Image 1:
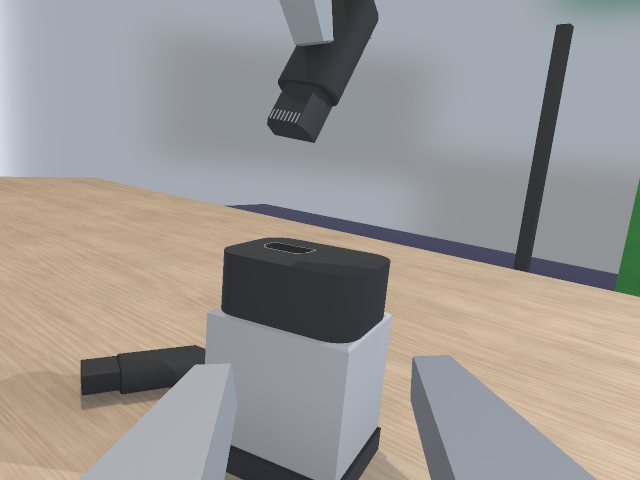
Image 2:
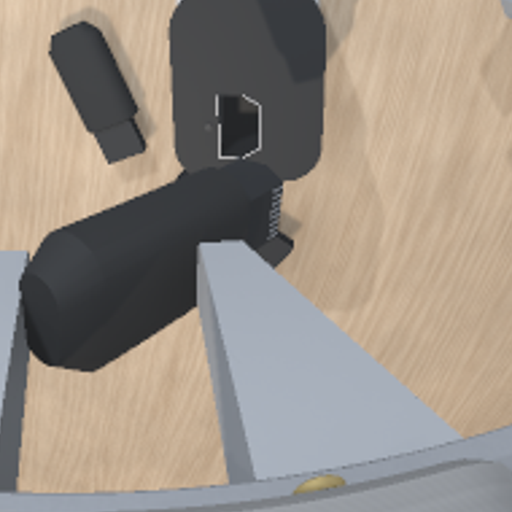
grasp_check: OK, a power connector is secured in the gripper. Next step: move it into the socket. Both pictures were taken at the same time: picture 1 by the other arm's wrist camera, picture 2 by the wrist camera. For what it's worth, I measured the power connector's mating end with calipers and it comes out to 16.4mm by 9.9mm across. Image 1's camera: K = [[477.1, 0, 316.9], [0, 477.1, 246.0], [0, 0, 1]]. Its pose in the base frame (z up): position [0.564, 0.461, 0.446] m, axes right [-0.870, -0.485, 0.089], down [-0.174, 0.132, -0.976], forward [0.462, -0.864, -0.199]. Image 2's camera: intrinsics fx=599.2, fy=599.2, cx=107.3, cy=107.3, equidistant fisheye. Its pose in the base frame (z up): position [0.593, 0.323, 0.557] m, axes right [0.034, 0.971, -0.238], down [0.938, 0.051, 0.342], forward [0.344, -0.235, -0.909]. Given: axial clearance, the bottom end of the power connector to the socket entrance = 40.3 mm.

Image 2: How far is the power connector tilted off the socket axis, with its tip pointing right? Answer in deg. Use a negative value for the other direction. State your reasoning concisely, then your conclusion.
Tip at (259, 202)
50 mm back along its center line: (73, 303)
If it were straight, that would be at (249, 385)
The difference has a component of 188.4 px left
At about 7.38 px/mm, that's 188.4 / 7.38 = 25.5 mm
Its rear end leans asin(25.5 / 50) = 31° that way, so its tip points right
So: 31

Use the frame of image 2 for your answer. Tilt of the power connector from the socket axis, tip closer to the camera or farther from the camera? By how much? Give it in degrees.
7 deg farther

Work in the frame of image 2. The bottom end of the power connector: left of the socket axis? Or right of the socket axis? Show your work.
Tip at (259, 202), socket at (239, 127)
Gap along the axis ≈ 40.3 mm
Pushed straight in, it lands at (261, 127)
Its miss has a component of 22.0 px right
Scale that way ≈ 3.8 px/mm
Offset = 22.0 / 3.8 = 5.8 mm
So: right

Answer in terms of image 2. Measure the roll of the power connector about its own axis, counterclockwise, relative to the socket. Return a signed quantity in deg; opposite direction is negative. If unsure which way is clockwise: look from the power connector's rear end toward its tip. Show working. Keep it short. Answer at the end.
Across its tip, its midline runs from (255, 238) to (263, 163)
Matched to the socket, that would run from (257, 239) to (262, 163)
So it's rolled about 2° clockwise
So: -2
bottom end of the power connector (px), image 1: (288, 130)
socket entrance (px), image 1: (287, 248)
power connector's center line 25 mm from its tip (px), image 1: (319, 69)
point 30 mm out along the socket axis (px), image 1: (294, 162)
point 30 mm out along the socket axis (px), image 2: (233, 178)
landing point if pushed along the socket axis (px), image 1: (279, 250)

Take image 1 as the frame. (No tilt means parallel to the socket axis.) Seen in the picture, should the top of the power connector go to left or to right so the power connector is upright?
left

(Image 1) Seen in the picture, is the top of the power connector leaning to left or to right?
right
